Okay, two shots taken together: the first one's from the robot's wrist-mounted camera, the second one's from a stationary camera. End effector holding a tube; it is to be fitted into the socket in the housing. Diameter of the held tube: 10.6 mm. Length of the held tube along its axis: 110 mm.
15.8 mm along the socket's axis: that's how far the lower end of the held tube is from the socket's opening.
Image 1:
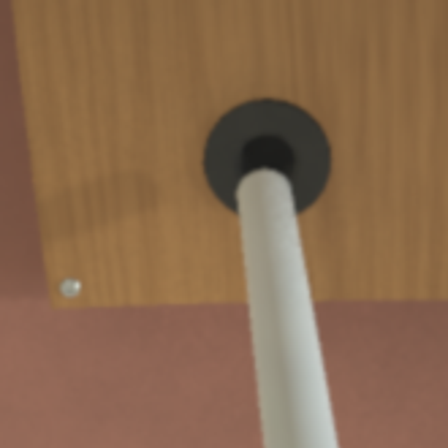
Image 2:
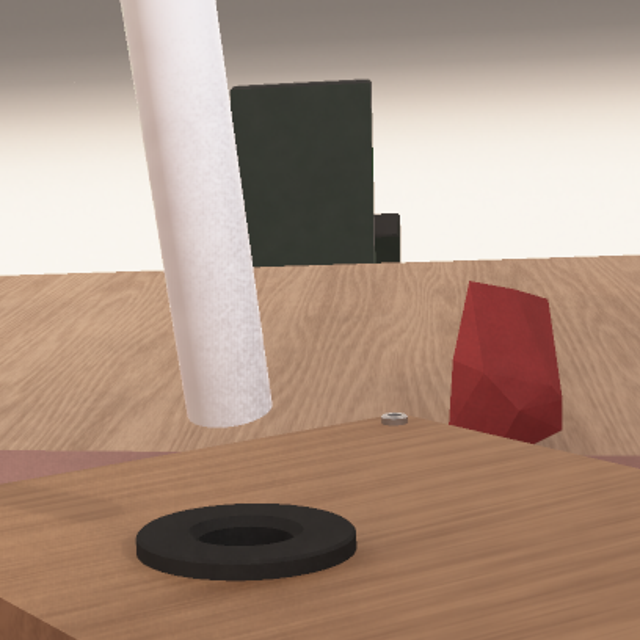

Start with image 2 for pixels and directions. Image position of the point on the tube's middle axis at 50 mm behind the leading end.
(168,6)
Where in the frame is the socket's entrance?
(245,530)
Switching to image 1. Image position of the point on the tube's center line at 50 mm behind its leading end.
(285,341)
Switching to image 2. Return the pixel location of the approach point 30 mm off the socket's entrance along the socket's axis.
(236,293)
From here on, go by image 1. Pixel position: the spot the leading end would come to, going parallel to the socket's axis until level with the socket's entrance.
(268,170)
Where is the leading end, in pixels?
(264,193)
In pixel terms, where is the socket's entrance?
(266,162)
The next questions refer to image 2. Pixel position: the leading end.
(229,409)
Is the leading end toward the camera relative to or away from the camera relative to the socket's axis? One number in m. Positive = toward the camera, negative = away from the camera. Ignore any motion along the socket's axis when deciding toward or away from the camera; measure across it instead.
+0.001
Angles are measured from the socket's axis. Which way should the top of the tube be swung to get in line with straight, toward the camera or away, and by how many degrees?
Away from the camera, 12°
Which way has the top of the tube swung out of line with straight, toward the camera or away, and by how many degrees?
Toward the camera, 12°
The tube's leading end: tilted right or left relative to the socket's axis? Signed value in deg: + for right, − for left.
+6
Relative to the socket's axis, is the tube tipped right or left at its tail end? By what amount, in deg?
Left, 6°
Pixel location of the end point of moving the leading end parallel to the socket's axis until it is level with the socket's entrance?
(234,533)
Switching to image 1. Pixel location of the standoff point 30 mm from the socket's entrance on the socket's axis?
(257,207)
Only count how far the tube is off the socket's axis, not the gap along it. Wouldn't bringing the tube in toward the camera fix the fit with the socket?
Yes
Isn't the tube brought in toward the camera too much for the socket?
No
